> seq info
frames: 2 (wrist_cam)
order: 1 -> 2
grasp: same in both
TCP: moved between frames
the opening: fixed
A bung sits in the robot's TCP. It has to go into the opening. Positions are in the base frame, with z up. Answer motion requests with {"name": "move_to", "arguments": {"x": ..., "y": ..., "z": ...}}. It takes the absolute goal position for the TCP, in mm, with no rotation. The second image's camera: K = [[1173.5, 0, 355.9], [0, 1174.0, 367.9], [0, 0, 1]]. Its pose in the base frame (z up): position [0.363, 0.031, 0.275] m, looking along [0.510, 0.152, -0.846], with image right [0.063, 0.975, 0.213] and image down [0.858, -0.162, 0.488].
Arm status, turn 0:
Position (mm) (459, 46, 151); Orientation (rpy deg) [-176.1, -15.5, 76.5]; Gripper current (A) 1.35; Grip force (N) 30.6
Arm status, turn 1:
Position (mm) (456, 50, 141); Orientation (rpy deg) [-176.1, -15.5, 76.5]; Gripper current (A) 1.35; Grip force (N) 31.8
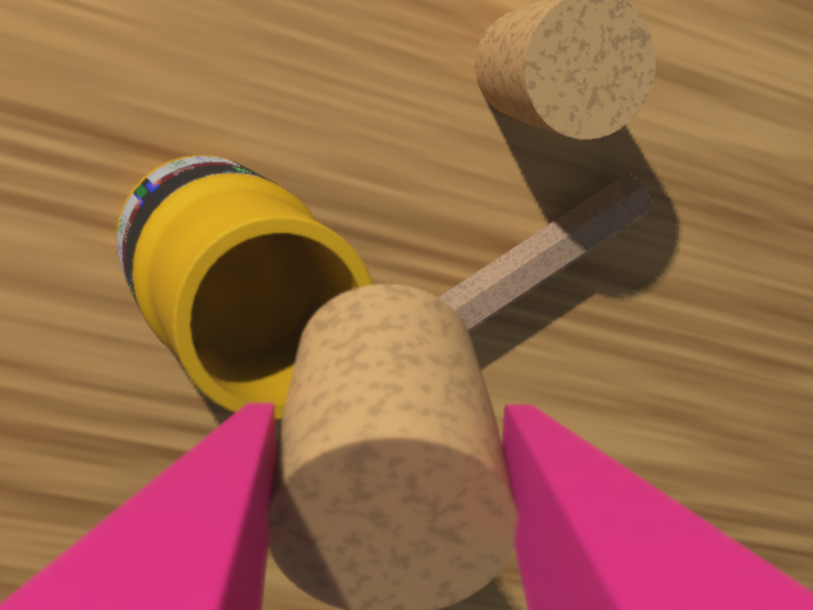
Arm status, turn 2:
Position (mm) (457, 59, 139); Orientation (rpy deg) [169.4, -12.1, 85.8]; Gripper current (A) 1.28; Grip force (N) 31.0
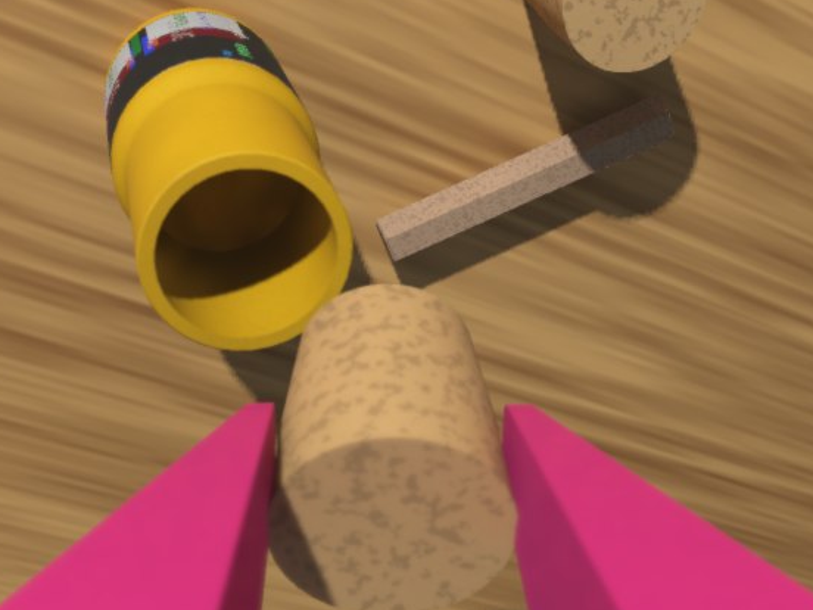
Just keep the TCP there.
{"name": "move_to", "arguments": {"x": 457, "y": 59, "z": 139}}
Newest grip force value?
31.0 N
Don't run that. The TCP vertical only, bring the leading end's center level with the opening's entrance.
{"name": "move_to", "arguments": {"x": 457, "y": 59, "z": 111}}
